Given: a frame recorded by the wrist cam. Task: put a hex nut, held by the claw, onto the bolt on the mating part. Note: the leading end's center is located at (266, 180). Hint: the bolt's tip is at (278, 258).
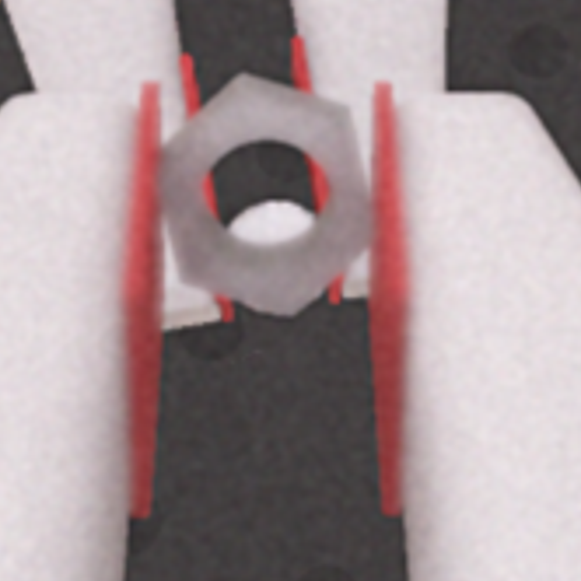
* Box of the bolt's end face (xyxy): [225, 205, 331, 311]
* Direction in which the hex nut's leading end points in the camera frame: [-0.04, -0.14, 0.99]
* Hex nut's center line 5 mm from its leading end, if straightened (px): (266, 176)
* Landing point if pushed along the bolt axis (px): (265, 187)
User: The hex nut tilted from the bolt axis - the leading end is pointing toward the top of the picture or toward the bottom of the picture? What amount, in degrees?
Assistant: 15 deg up
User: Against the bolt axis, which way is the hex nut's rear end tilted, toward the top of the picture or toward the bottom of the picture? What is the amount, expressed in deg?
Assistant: 15 deg down
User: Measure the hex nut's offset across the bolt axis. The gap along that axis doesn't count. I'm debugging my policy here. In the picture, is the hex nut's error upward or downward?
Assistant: Upward
